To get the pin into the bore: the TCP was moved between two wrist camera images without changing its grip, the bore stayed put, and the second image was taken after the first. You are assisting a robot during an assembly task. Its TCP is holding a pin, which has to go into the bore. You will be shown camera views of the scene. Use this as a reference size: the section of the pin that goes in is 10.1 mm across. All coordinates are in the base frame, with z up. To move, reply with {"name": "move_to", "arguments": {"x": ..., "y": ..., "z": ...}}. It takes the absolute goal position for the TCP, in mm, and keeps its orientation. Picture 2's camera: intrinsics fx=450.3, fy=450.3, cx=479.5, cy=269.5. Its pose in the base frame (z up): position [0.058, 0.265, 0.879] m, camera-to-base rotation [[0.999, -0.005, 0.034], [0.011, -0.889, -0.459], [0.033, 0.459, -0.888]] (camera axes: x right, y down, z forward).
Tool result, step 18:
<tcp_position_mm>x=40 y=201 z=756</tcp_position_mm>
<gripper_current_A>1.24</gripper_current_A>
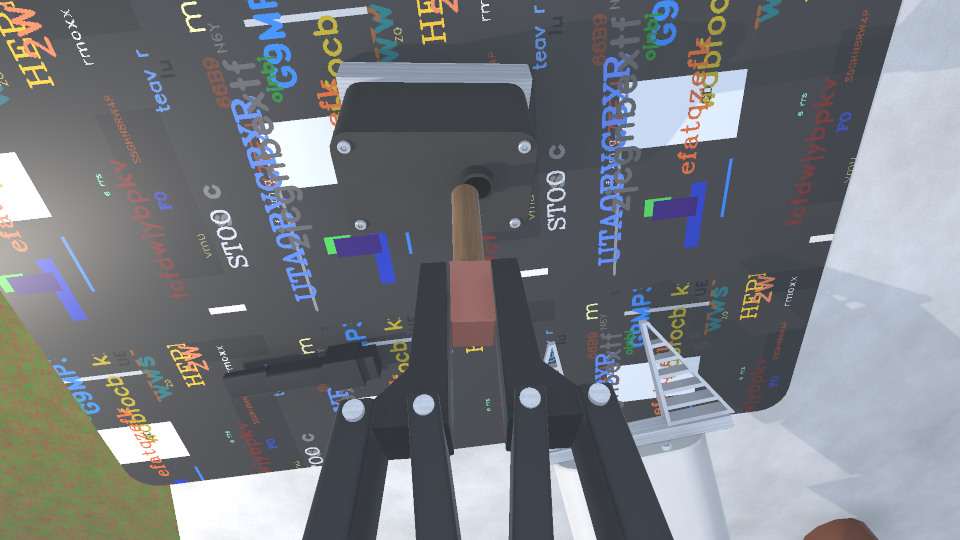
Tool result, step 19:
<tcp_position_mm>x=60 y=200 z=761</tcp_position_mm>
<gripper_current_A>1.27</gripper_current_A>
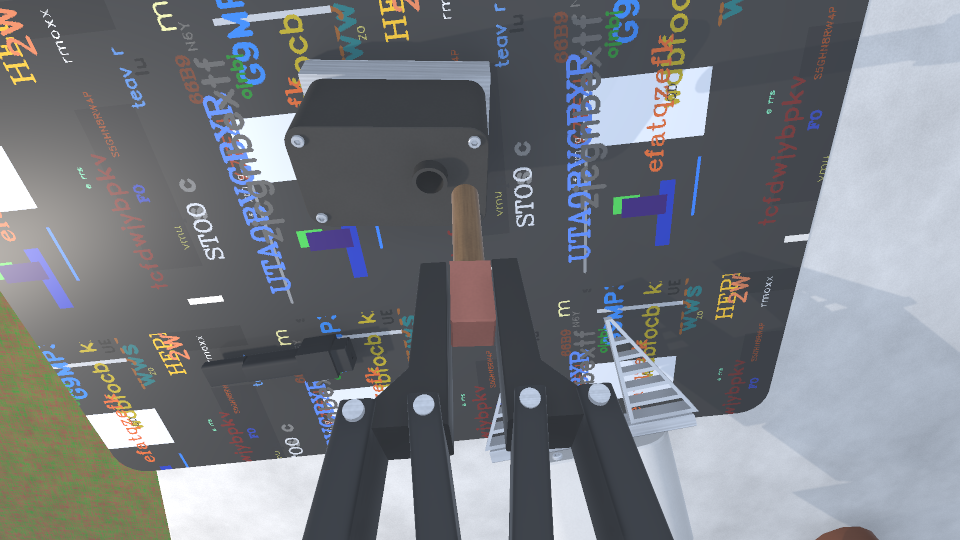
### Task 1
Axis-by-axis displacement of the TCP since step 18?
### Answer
x=20 y=-1 z=5
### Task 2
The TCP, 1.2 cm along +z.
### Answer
{"name": "move_to", "arguments": {"x": 60, "y": 200, "z": 773}}
